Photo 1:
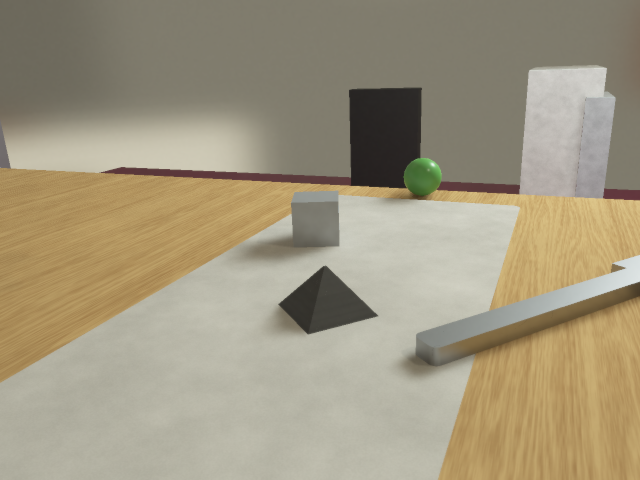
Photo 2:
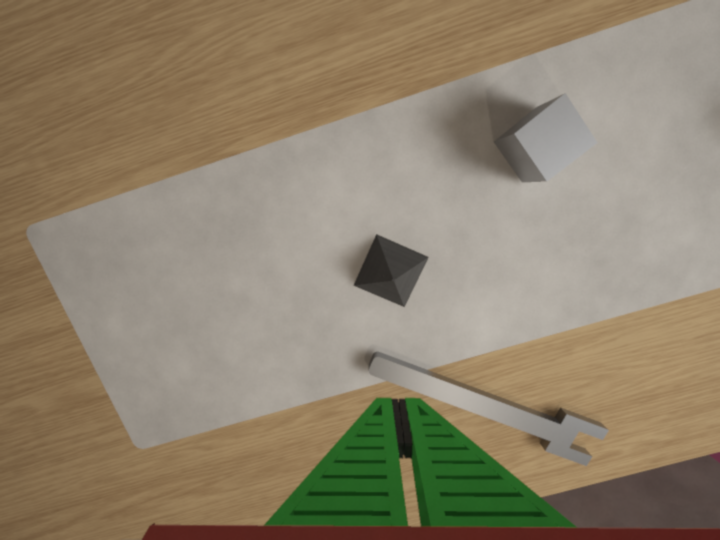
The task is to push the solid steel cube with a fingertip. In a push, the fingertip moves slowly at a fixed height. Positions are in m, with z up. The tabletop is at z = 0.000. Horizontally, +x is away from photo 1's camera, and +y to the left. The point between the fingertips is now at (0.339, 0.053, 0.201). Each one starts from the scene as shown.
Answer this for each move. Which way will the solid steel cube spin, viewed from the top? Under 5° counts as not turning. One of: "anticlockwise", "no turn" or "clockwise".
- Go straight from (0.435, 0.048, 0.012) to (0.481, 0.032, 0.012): anticlockwise
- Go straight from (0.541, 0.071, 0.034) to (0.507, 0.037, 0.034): clockwise
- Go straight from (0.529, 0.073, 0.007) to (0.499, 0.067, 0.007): anticlockwise
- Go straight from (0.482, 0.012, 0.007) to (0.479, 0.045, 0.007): clockwise
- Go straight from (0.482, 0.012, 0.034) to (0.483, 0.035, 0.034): clockwise
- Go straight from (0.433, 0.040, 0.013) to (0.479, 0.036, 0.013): anticlockwise
